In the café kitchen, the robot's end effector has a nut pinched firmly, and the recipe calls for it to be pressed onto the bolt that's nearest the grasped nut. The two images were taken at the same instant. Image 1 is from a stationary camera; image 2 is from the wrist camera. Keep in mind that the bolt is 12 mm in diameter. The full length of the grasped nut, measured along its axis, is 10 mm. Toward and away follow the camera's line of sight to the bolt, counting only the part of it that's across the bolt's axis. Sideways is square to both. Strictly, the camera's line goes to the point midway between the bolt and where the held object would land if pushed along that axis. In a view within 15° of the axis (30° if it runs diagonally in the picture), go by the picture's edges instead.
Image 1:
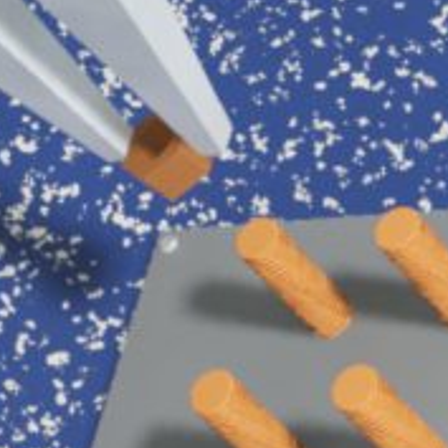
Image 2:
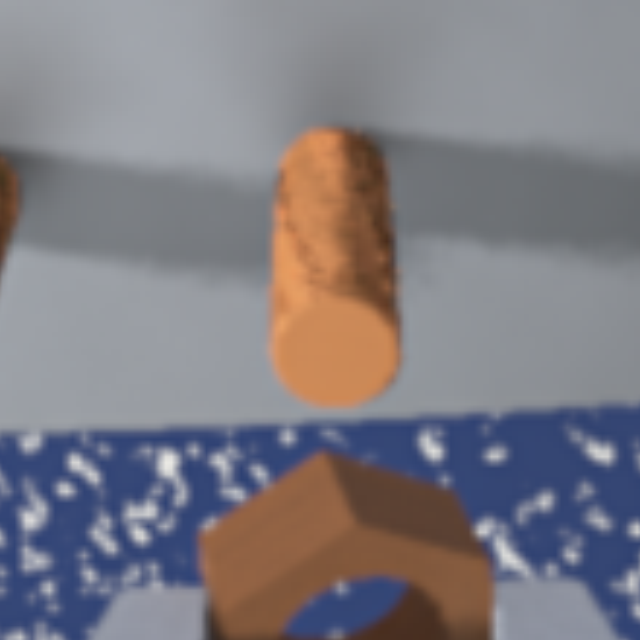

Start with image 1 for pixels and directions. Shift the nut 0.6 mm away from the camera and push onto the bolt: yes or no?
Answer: No. Tilt the nut's back end 7.6° right and 10.2° towards the camera, pivoting on its leading end. Then make that move, and slide it straight on.
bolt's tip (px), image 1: (256, 237)
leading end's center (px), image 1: (186, 161)
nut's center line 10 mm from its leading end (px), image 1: (156, 138)
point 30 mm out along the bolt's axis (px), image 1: (191, 169)
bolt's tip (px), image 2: (336, 354)
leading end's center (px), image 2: (330, 570)
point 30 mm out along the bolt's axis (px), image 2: (339, 546)
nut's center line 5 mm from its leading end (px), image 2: (346, 608)
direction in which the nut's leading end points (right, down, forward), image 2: [-0.24, -0.28, 0.93]
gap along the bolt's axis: 33.2 mm
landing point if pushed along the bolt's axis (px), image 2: (328, 355)
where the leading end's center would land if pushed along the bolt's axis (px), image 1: (258, 237)

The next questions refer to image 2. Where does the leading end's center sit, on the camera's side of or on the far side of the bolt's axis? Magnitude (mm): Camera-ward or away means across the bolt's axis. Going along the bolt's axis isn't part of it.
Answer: 0.0 mm
